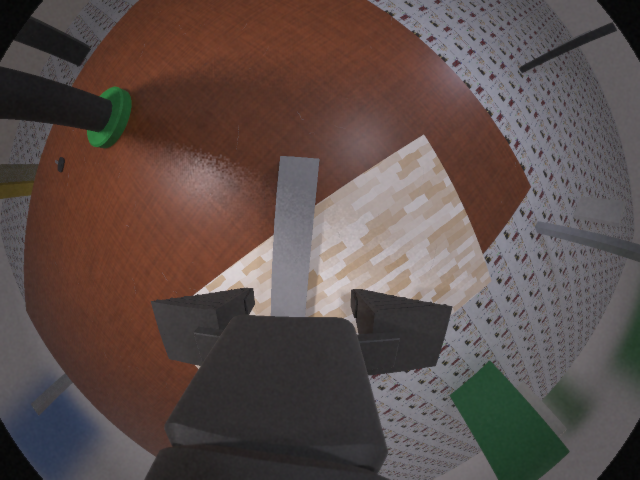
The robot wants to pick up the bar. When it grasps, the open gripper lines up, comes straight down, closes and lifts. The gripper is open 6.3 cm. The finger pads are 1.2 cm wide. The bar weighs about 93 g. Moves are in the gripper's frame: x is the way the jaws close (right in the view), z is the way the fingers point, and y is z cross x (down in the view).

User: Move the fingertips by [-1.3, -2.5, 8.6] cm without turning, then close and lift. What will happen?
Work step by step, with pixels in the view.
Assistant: Open fingertips: [262, 236] and [326, 236]
Their height above the table: 0.8 cm
Way in: clear.
The fingers overlap it by 0.6 cm from their tips.
Width at the pads: 3.7 cm
Once gripped, the pads press on it about 5° from head-on.
Weight: about 93 g
Center of mass: [291, 264], 2.9 cm horizontally from the middle of where it's gripped
The pads can hold that.
Answer: It's held firmly, and lifts cleanly.
